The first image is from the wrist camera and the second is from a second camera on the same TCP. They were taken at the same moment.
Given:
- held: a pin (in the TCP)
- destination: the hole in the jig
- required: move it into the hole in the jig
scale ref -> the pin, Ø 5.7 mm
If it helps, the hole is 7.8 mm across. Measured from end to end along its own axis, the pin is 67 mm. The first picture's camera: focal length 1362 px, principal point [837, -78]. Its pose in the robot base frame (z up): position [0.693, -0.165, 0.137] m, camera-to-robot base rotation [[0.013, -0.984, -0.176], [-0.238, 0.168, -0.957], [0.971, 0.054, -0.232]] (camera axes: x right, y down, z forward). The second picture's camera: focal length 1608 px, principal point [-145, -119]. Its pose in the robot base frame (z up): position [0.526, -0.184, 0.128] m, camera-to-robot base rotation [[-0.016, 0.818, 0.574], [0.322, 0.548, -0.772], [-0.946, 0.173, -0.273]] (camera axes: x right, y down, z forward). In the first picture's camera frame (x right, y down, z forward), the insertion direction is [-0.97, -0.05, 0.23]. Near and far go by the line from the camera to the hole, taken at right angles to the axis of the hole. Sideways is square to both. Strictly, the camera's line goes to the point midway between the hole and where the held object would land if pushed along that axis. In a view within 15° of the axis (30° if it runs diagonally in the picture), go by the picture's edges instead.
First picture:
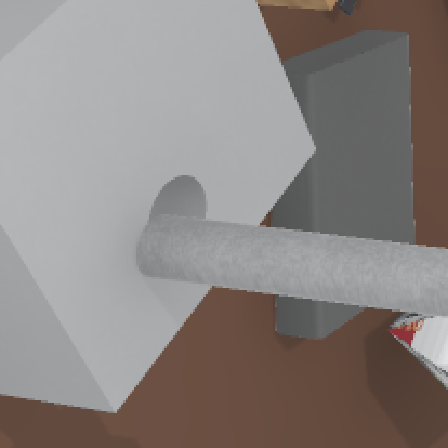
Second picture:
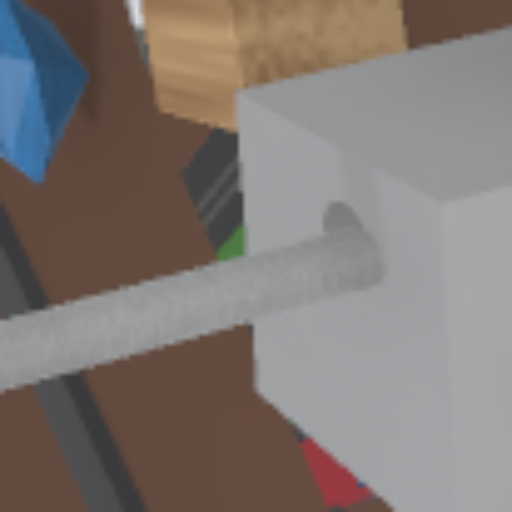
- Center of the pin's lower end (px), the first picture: [158, 245]
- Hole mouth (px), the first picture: [178, 217]
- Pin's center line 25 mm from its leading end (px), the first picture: [402, 277]
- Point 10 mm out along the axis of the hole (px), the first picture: [270, 228]
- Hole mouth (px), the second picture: [347, 241]
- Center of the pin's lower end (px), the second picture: [365, 256]
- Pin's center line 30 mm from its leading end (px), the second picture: [73, 336]
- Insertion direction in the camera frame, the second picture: [0.95, -0.17, 0.27]
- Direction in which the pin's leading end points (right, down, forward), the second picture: [0.95, -0.17, 0.27]
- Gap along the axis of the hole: 0.4 mm
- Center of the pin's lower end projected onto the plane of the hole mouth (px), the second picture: [369, 255]
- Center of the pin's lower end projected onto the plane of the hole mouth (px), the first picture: [155, 245]
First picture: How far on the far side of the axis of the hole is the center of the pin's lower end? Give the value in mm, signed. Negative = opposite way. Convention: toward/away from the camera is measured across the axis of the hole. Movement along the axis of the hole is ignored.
-2.2
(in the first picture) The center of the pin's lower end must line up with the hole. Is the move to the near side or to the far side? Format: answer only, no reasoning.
Far side
